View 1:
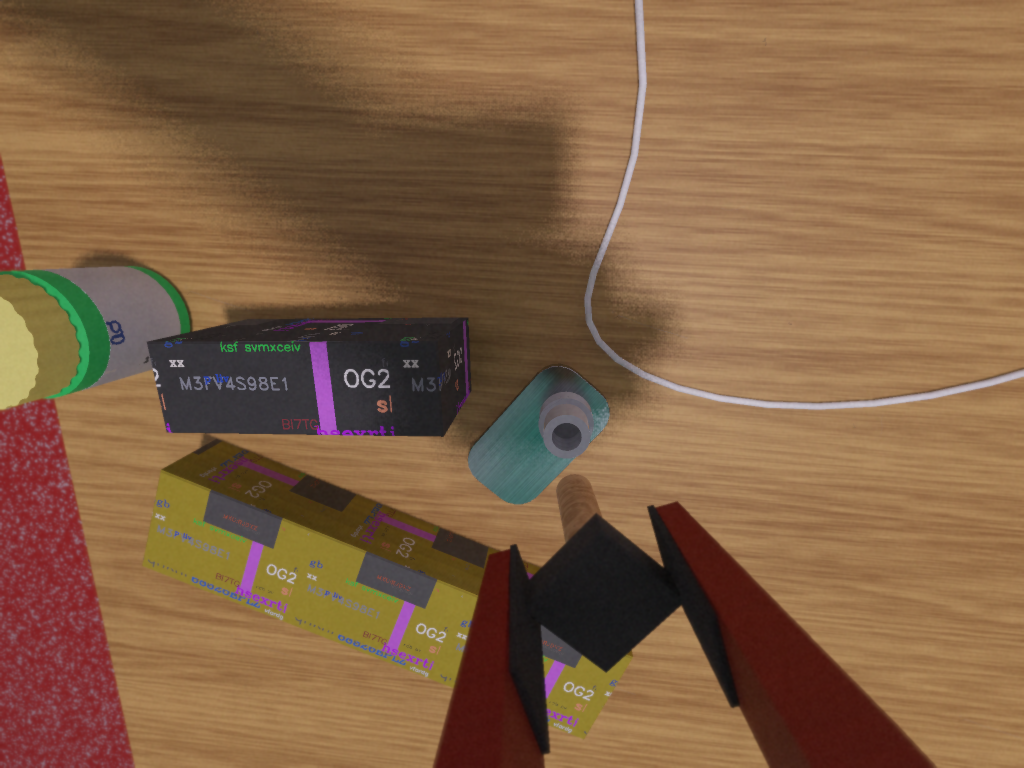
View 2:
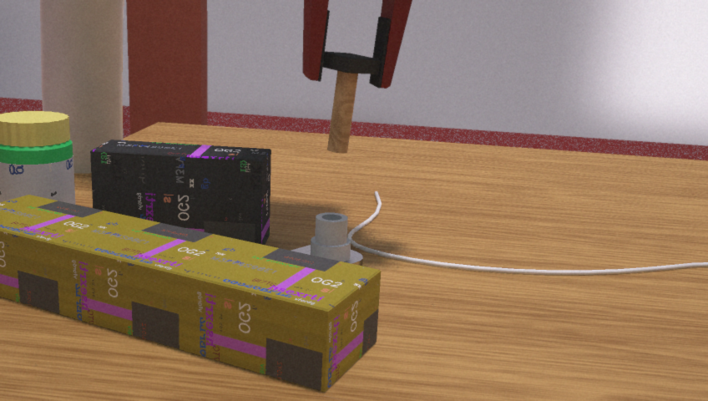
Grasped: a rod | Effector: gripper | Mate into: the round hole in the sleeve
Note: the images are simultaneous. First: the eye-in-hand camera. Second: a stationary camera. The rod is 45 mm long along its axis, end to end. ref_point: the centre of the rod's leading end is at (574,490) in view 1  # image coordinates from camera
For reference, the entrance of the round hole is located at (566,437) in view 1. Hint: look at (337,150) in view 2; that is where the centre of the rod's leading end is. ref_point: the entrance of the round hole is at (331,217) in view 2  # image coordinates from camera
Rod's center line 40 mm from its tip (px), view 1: (600,589)
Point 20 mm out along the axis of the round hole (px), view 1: (568,462)
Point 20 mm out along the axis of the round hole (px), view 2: (333,177)
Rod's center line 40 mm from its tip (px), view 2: (348,65)
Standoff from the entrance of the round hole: 33.3 mm
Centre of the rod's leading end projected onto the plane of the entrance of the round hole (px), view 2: (334,218)
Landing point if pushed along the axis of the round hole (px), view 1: (570,442)
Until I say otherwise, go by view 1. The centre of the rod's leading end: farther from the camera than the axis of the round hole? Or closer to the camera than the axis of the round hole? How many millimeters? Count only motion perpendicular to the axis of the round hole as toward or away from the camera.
Farther, 2.2 mm
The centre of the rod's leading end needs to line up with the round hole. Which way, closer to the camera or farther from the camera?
Closer
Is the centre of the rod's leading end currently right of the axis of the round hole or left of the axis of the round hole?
Right
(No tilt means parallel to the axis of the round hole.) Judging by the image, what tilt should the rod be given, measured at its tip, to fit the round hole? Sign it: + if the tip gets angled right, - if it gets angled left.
5°
